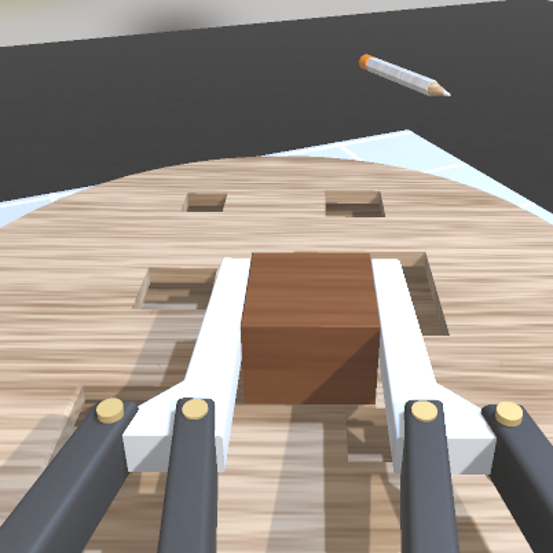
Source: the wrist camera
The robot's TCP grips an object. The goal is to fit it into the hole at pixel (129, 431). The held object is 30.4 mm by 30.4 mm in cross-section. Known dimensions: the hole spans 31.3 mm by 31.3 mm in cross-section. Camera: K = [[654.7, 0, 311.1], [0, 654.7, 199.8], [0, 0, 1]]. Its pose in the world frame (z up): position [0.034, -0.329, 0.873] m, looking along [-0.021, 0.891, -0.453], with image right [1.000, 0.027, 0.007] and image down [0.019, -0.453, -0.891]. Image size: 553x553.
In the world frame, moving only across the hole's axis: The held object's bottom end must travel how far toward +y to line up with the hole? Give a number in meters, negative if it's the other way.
-0.0222
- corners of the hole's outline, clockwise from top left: x=81, y=382, x=208, y=383, x=186, y=491, x=33, y=490
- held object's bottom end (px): x=310, y=361
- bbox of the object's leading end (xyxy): [244, 323, 375, 405]

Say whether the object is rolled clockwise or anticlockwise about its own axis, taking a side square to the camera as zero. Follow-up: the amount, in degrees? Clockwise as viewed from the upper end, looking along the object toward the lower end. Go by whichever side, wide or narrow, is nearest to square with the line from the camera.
0.0 degrees
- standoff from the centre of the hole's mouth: 0.0025 m
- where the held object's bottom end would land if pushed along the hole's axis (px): x=310, y=368

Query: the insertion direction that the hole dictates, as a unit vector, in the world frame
[0.00, 0.00, -1.00]
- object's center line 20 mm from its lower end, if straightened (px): x=310, y=295
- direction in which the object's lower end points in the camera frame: [-0.01, 0.89, 0.45]

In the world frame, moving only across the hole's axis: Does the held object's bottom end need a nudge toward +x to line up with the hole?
no

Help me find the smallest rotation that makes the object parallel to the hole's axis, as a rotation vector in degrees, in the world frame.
[0, 0, 0]
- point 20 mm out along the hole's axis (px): x=118, y=362

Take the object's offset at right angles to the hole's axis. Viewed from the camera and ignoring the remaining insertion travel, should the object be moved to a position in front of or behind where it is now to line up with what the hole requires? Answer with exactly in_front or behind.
in_front

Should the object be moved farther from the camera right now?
No
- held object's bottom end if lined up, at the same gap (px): x=128, y=423
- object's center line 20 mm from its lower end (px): x=310, y=295
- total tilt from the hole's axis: 0.0 degrees
